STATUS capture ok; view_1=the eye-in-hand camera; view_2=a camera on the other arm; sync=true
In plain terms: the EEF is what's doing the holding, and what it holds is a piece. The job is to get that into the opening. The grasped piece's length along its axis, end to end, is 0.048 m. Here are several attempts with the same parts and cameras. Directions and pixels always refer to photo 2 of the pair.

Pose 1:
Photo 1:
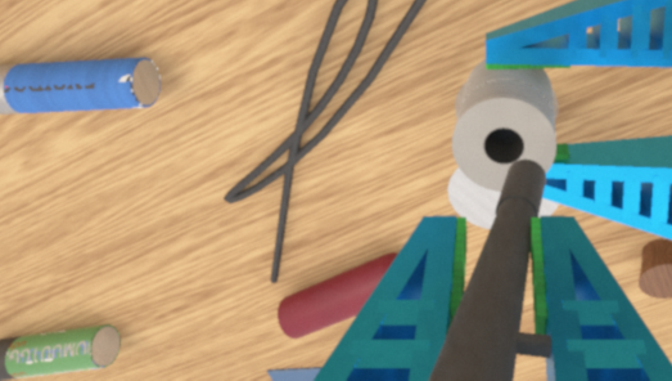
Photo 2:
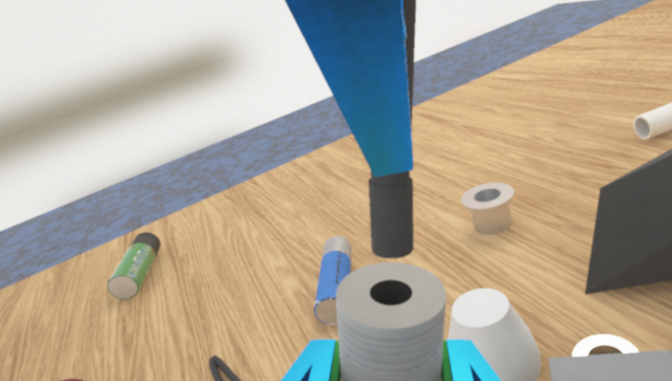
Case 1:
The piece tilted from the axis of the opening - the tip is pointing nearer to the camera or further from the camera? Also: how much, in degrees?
nearer, 7°
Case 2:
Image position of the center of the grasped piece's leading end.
(392, 250)
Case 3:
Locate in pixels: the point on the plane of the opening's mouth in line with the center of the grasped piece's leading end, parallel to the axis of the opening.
(392, 307)
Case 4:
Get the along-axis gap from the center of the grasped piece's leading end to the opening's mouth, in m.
0.0107 m

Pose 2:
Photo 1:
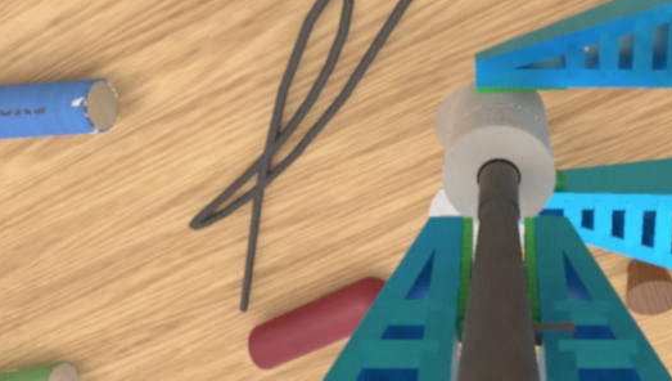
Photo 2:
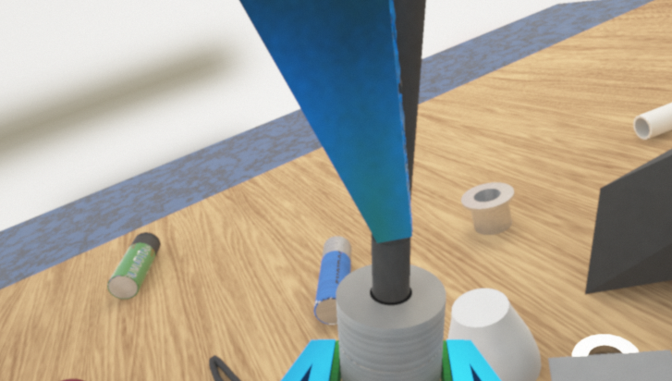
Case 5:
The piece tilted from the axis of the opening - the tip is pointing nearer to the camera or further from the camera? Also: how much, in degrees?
0°
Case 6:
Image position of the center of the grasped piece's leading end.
(390, 291)
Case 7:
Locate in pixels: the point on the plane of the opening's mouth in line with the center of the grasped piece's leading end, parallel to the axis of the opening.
(390, 292)
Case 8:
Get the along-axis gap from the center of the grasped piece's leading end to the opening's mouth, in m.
0.0002 m

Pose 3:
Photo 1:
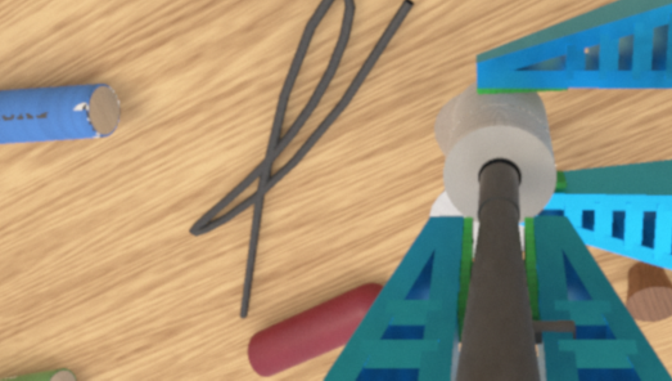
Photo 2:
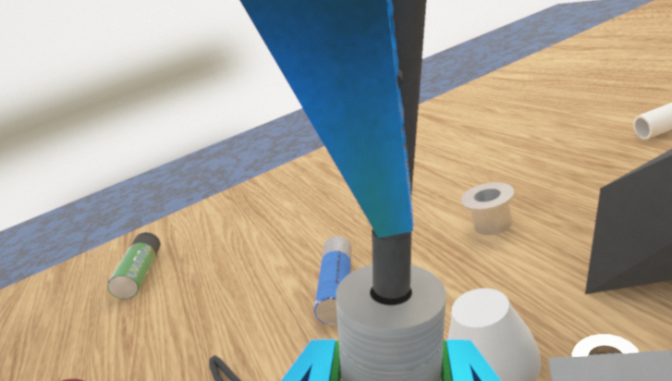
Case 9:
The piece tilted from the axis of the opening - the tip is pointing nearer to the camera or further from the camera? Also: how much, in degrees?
0°
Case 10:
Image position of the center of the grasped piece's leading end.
(391, 287)
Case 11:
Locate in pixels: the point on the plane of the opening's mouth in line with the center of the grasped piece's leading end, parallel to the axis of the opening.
(391, 291)
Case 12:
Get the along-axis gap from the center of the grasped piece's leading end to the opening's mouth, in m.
0.0009 m

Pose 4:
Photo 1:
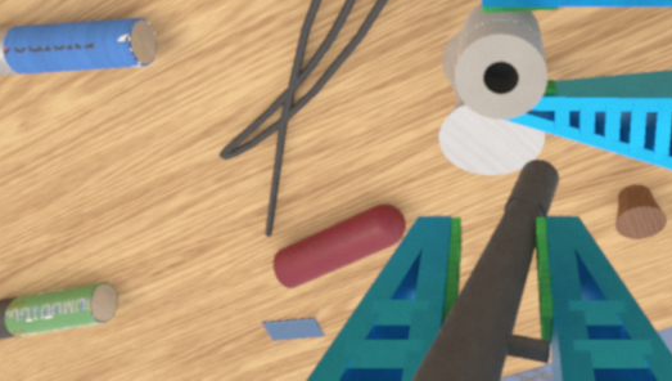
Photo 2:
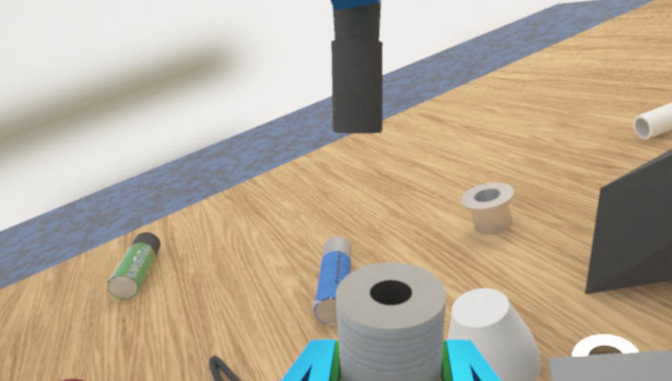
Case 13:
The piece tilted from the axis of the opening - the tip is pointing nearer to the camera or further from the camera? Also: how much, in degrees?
nearer, 15°
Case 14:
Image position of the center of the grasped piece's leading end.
(357, 132)
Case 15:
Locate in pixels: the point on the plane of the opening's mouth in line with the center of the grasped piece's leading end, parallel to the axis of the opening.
(363, 316)
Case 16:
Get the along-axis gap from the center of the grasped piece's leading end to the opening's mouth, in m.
0.0293 m

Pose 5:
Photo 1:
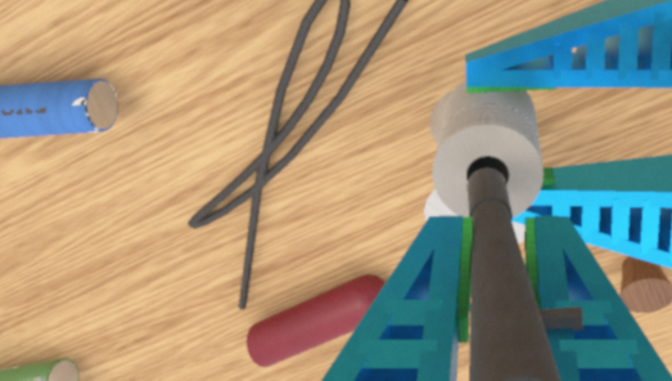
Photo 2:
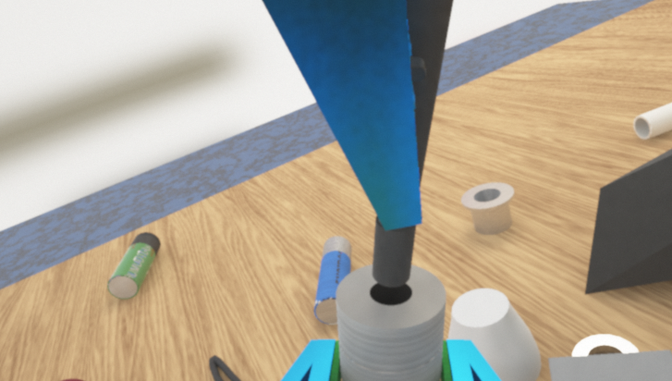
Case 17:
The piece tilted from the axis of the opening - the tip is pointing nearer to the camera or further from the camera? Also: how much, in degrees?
further, 5°
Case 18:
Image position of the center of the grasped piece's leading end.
(390, 275)
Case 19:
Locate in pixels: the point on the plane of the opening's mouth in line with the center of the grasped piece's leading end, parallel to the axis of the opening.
(390, 291)
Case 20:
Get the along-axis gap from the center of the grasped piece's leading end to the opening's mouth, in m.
0.0033 m
